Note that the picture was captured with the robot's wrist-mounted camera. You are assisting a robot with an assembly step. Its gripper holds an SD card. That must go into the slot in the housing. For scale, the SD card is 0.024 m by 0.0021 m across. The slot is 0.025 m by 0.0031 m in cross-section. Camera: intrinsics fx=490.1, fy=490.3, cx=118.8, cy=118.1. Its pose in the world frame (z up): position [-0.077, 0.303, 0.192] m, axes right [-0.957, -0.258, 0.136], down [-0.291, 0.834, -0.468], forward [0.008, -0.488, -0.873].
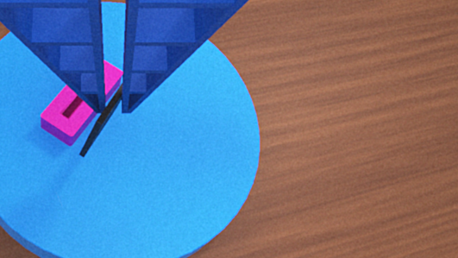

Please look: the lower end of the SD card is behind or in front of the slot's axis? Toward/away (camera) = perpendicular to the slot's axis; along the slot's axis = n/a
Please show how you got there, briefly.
Lower end at (98, 131), slot at (83, 93)
Gap along the axis ≈ 5.2 mm
Pushed straight in, it lands at (96, 137)
Its miss has a component of 40.9 px toward the viewer
Scale that way ≈ 2.25 px/mm
Offset = 40.9 / 2.25 = 18.2 mm
Answer: In front
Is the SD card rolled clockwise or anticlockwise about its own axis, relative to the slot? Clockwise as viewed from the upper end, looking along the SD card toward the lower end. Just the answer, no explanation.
Anticlockwise
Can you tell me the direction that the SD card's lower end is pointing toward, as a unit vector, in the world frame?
[0.12, -0.05, -0.99]
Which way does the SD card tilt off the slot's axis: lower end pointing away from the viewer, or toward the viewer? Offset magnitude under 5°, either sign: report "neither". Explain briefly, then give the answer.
If it were straight, the SD card would be seen about 27° from end-on
It's seen about 24° from end-on
Its upper end leans 27 - 24 = 3° toward the viewer, so its lower end points away from the viewer
Answer: neither
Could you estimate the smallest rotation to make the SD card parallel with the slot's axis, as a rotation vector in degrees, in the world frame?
[3, 7, 0]
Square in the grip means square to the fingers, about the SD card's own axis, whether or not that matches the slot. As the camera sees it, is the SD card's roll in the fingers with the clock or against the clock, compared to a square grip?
with the clock
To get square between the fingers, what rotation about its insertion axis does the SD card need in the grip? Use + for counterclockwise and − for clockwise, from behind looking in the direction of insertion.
30°
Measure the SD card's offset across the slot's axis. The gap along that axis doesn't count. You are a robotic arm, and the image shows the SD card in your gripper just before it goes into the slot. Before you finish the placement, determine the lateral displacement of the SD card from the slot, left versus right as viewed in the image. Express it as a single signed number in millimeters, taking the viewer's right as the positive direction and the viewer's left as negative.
+8.1 mm
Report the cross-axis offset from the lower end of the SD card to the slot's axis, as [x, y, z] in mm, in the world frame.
[10.5, -16.9, 0.0]
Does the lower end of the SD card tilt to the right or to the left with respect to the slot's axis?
Left
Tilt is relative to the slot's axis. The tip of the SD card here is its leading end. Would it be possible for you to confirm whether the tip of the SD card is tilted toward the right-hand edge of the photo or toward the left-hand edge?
It is tilted toward the left-hand edge.
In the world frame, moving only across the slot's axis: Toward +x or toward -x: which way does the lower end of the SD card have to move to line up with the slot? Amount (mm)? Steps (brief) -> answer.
Move to the right ≈ -8.1 mm, along [-0.99, -0.14, 0.00]
Move away from the viewer ≈ 18.2 mm, along [0.14, -0.99, 0.00]
x: -8.1 × -0.99 + 18.2 × 0.14 = 10.6 mm
Answer: +x, 10.6 mm
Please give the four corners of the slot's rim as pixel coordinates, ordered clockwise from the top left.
(97, 70), (103, 74), (68, 117), (61, 113)
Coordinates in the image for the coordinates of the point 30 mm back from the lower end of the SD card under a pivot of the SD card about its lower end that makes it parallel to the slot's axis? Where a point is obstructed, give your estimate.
(107, 89)
